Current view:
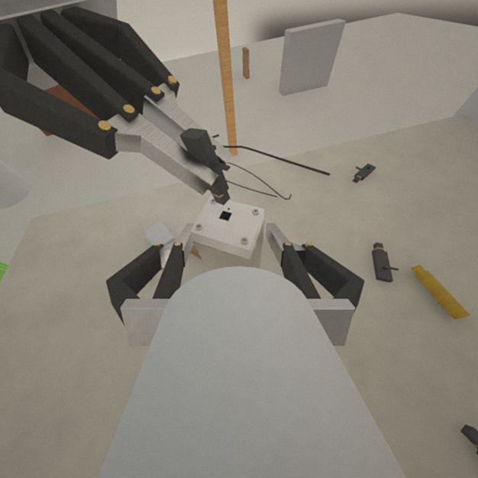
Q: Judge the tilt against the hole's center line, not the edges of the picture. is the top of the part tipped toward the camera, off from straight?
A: no
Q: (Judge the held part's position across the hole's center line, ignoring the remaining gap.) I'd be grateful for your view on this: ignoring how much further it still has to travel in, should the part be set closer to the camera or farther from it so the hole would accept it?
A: farther
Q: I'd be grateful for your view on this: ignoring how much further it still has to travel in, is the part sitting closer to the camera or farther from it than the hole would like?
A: closer
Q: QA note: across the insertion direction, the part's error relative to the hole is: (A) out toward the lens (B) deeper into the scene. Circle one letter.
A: A
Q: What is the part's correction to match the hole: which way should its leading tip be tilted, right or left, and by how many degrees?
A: Left, 10 degrees
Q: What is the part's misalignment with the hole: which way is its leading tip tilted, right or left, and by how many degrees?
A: Right, 10 degrees
